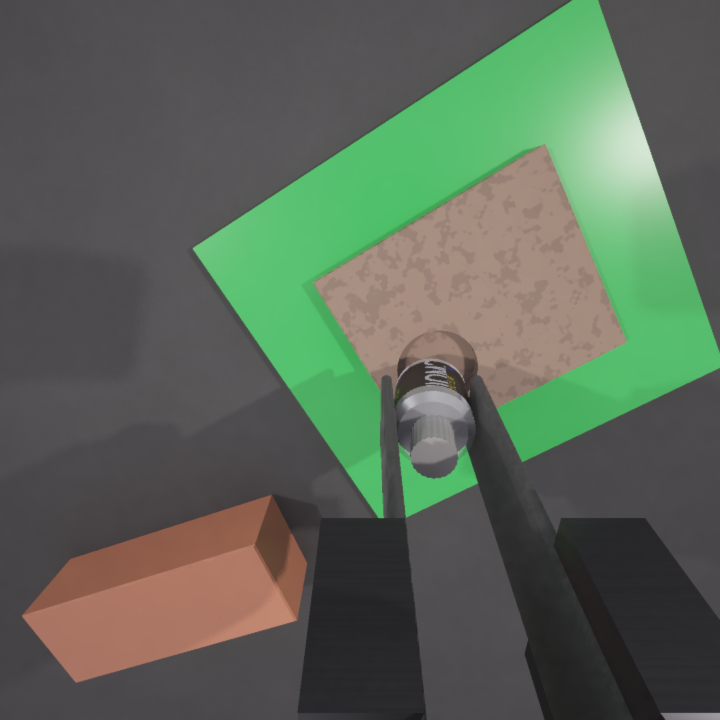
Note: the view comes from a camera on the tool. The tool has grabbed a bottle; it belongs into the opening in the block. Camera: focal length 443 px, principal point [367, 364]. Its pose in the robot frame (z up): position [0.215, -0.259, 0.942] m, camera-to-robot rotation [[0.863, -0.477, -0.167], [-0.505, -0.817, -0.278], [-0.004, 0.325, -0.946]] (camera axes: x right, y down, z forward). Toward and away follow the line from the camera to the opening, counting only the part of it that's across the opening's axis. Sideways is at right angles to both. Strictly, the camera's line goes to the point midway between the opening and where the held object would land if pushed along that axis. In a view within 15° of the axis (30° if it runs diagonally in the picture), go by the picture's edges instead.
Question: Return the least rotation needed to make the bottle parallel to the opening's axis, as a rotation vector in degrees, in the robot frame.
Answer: [3, 5, 0]
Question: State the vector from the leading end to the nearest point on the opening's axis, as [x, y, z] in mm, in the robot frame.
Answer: [5.0, 4.3, 0.0]
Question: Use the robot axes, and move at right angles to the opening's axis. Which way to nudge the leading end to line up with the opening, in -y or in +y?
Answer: +y
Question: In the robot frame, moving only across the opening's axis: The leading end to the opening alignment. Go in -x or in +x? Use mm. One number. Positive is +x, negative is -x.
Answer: 5.0
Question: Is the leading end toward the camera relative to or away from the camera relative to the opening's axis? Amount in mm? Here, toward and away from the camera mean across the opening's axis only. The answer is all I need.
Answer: Away, 5.0 mm
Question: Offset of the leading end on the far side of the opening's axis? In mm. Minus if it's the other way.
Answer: 5.0
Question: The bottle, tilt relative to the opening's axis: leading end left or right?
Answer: Right
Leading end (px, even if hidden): [430, 389]
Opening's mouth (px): [437, 369]
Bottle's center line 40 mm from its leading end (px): [433, 453]
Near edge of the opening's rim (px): [423, 333]
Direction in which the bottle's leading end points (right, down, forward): [0.11, -0.32, 0.94]
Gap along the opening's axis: 1.1 mm
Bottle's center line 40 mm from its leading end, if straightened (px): [452, 453]
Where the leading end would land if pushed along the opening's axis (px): [429, 387]
